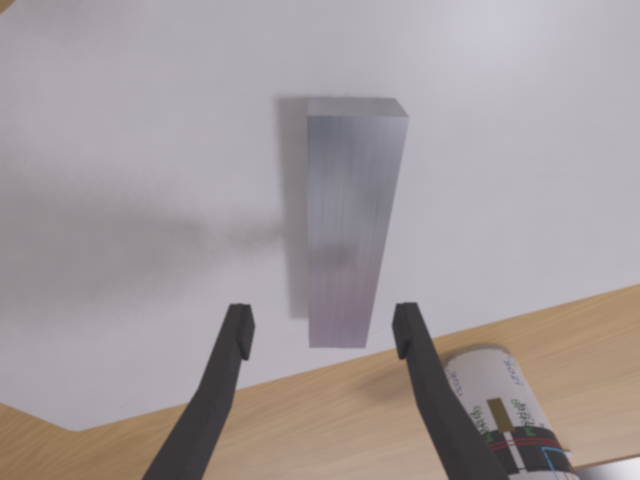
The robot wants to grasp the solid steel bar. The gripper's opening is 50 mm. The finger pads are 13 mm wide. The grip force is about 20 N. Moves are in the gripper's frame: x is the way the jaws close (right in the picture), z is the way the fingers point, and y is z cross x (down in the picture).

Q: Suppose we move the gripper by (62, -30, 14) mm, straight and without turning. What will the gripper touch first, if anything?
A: Nothing

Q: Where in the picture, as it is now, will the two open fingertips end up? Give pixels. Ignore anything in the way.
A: (433, 221) and (584, 220)

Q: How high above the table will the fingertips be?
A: 46 mm
